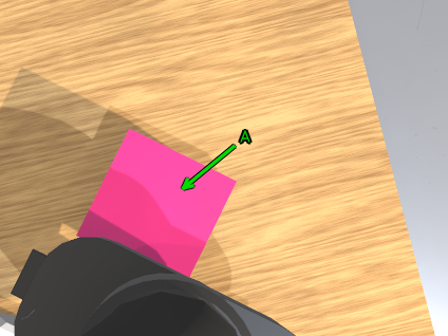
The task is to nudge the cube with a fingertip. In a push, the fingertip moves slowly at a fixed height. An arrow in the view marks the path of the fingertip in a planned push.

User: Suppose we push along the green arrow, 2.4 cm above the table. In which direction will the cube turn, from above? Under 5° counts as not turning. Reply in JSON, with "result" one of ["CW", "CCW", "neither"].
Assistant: {"result": "neither"}
